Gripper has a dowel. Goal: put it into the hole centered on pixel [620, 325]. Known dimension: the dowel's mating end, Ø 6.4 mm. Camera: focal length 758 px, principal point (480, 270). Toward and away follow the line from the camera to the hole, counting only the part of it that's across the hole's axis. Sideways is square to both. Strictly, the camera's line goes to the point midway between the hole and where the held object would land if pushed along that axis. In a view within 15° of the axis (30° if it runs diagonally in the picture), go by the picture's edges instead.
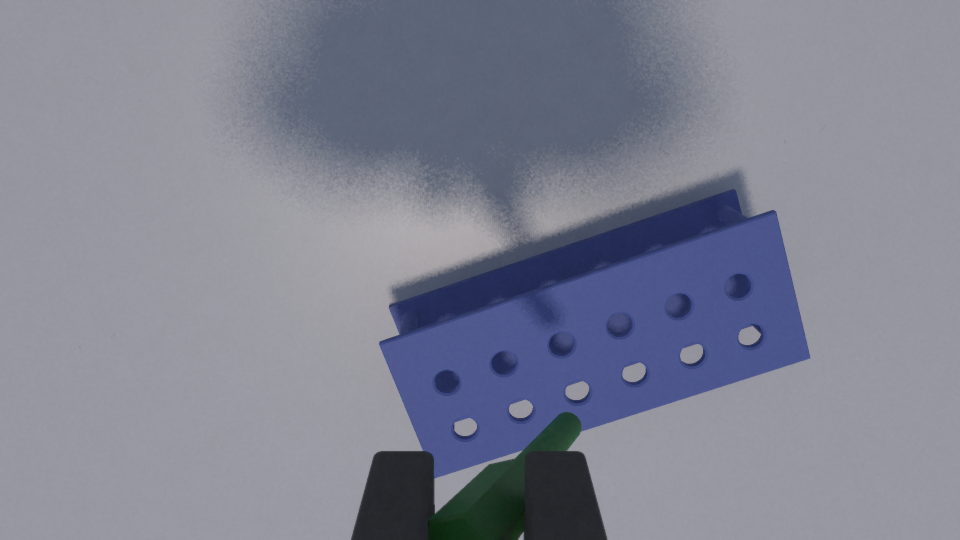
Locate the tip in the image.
(567, 426)
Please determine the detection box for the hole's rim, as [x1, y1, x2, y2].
[607, 313, 632, 337]
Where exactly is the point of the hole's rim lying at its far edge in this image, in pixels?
(624, 336)
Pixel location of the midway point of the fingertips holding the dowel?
(479, 499)
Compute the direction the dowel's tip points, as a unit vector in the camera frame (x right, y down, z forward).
[0.31, -0.03, 0.95]
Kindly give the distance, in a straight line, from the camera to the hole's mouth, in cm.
21.7 cm
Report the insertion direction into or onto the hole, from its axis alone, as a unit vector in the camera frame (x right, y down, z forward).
[-0.03, -0.28, 0.96]
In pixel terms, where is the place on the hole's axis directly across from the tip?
(663, 401)
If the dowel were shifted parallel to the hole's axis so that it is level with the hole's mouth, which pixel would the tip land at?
(544, 346)
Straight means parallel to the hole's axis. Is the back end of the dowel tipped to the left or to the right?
left
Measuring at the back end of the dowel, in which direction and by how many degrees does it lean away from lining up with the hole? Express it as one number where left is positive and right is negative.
+12°
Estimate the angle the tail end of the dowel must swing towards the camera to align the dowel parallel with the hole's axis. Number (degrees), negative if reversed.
-21
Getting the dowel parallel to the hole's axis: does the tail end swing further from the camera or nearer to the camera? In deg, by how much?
Further, 21°
